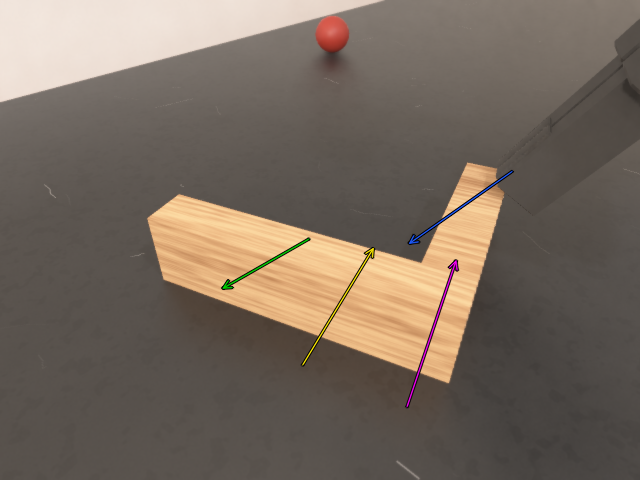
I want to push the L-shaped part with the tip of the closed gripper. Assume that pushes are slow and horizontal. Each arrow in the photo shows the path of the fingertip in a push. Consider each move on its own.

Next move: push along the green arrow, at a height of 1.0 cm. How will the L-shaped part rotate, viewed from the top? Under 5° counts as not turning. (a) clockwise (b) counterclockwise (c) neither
b

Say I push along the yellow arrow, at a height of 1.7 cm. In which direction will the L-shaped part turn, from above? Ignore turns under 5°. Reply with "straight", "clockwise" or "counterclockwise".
straight

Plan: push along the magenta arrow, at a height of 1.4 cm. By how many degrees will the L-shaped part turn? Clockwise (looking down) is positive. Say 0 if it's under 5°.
-38
